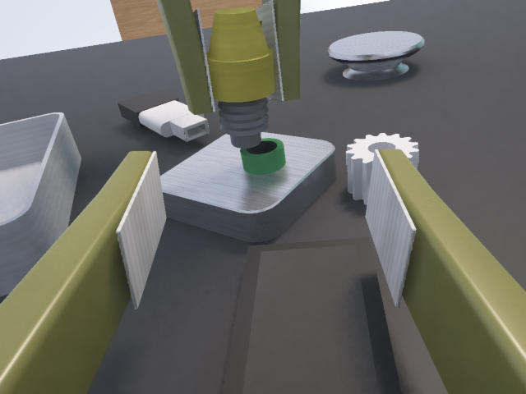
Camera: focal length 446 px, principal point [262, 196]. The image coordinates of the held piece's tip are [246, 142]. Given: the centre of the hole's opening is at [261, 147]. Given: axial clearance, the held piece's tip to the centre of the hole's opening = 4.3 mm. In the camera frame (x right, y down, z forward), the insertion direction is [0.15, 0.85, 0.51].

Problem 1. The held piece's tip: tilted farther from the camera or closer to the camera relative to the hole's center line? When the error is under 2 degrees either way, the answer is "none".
none

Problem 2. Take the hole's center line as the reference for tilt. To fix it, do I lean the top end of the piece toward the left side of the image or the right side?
Left side

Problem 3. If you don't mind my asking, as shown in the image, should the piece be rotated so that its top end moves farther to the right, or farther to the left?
Its top end should move 5° farther to the left.

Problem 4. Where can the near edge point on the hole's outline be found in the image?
[263, 153]

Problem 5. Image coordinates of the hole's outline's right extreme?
[277, 144]

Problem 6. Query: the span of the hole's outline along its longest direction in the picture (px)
31 px

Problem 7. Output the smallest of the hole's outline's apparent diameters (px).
13 px

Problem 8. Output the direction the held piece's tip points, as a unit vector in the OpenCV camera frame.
[0.06, 0.85, 0.52]

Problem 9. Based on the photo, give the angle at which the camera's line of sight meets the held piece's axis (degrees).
66 degrees

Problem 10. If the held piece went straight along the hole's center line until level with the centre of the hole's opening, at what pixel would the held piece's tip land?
[247, 150]
